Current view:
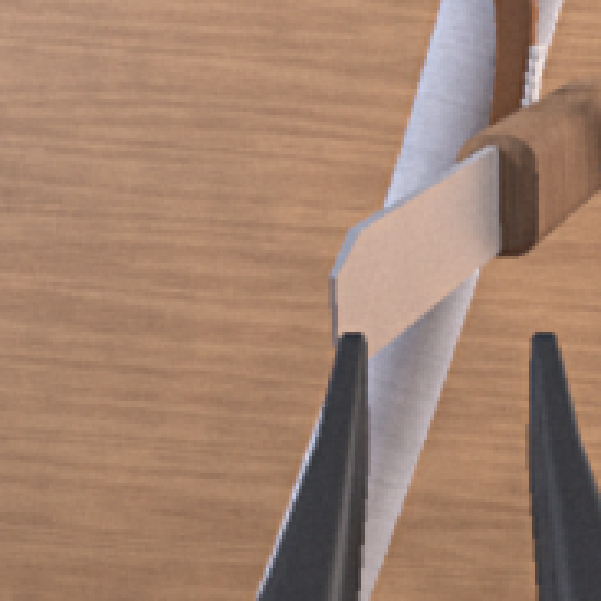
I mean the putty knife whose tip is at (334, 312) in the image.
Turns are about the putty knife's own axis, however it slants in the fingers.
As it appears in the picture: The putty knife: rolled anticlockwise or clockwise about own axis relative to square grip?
anticlockwise

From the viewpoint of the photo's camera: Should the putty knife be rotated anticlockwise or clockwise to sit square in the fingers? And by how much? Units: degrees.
9° clockwise

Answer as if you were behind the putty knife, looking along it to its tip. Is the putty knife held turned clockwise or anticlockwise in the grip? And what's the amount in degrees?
9° clockwise
